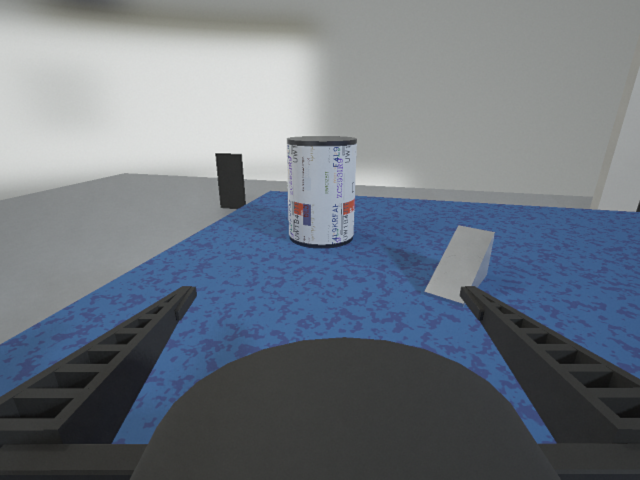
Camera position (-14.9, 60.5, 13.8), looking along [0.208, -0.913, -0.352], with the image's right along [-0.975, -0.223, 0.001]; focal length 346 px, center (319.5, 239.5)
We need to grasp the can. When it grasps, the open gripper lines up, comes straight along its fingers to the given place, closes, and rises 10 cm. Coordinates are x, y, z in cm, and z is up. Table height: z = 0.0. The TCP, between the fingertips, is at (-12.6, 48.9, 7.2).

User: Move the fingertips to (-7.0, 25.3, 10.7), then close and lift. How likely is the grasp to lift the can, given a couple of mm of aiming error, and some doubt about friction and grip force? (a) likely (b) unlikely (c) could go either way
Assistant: c

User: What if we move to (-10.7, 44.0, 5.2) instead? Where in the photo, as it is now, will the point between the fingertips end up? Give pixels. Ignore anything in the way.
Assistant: (311, 277)

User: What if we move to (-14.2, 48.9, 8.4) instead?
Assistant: (371, 266)

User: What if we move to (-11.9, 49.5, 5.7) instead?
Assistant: (306, 329)

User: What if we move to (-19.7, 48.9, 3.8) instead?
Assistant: (511, 390)

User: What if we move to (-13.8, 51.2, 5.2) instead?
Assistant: (347, 377)

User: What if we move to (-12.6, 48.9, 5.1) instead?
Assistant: (327, 335)

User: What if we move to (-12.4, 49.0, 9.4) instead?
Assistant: (323, 240)

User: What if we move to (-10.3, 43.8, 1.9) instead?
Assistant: (307, 324)
